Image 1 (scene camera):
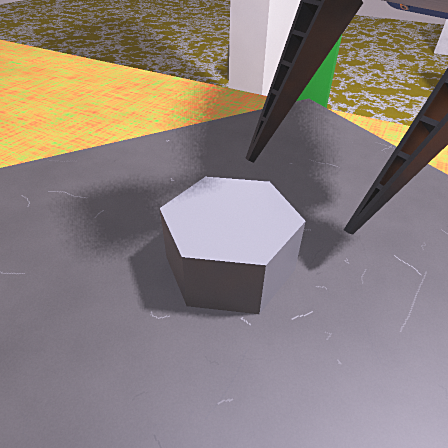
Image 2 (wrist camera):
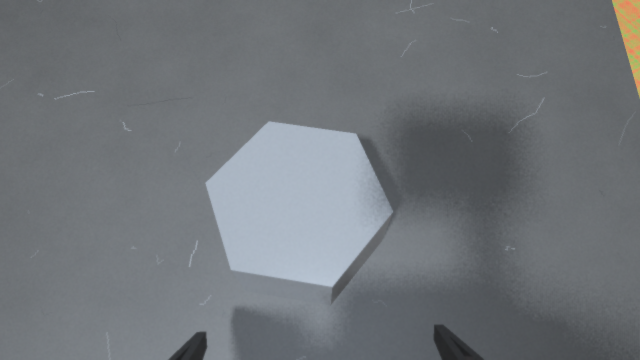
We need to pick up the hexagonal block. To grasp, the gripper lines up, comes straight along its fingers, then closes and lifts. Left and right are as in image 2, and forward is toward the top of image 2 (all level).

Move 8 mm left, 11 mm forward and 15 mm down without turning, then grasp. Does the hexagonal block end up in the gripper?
No.

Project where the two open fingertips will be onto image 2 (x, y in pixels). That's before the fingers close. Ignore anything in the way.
[195, 312] and [398, 306]

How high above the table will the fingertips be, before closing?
9 mm

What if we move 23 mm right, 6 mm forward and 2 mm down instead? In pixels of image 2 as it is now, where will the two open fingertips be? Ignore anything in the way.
[280, 319] and [499, 313]

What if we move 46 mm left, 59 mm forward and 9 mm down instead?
[111, 184] and [296, 179]

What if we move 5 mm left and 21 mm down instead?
[207, 346] and [408, 339]

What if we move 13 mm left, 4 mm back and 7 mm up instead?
[156, 349] and [396, 342]
